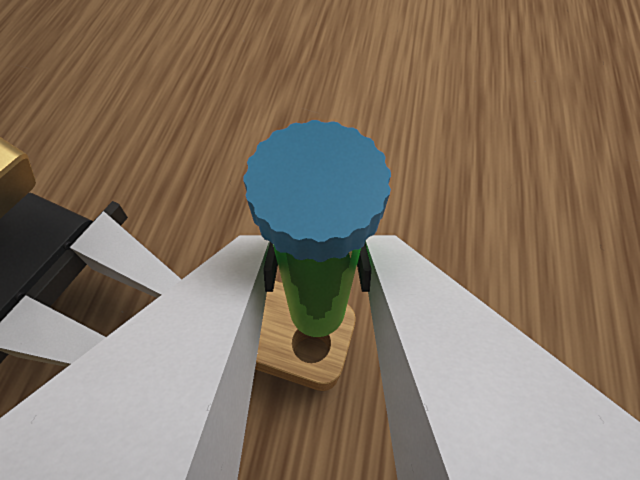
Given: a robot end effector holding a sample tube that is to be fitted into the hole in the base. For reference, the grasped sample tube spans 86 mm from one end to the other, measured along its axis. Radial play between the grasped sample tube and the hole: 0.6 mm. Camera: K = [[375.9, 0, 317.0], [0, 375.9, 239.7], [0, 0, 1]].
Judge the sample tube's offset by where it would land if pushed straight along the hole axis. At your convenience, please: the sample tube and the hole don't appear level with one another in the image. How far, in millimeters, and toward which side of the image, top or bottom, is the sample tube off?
Toward the bottom, 2.5 mm

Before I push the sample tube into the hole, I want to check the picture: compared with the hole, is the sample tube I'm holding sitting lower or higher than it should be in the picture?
lower

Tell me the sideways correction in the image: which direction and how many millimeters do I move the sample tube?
Left, 3.4 mm

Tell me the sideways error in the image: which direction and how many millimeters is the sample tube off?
Right, 3.4 mm

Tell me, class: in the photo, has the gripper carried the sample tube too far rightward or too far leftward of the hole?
It has carried it too far rightward.
